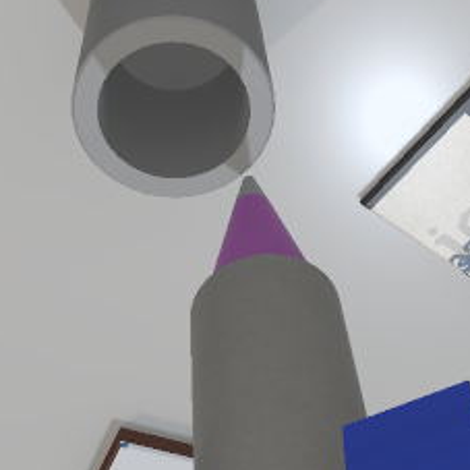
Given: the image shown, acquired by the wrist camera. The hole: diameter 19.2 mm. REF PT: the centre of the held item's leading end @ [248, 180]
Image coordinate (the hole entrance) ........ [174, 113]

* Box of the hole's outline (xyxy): [97, 42, 250, 178]
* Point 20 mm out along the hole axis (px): [174, 197]
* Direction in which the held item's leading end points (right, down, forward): [-0.10, -0.54, 0.83]
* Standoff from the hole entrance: 1 mm
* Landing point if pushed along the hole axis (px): [248, 176]
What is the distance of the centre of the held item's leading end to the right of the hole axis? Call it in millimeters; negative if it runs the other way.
9
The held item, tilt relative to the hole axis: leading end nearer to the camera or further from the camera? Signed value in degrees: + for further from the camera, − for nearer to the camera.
0.3
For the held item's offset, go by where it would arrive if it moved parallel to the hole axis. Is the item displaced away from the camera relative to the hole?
Yes
